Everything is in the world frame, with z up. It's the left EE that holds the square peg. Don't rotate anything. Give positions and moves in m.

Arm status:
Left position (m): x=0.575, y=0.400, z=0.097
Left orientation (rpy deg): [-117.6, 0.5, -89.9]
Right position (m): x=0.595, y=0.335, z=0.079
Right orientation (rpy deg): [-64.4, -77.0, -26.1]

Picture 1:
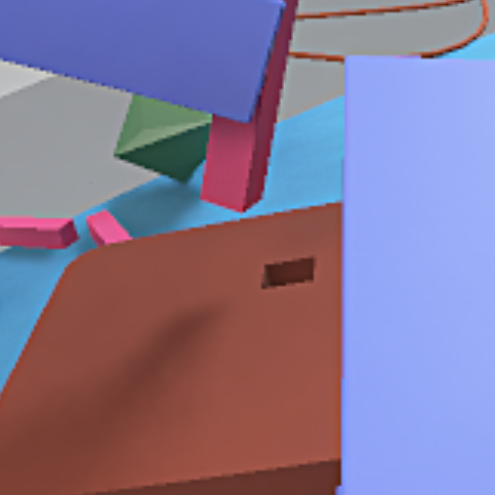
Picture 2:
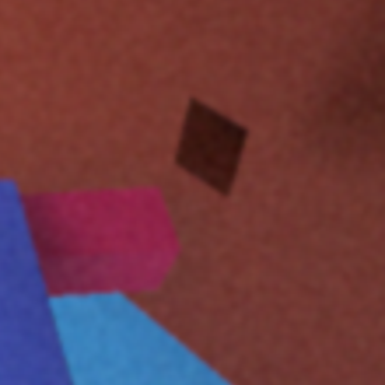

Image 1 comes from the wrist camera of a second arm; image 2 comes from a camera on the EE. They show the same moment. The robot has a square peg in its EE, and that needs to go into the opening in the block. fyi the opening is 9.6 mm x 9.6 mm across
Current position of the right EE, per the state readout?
x=0.595, y=0.335, z=0.079
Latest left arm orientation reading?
[-117.6, 0.5, -89.9]
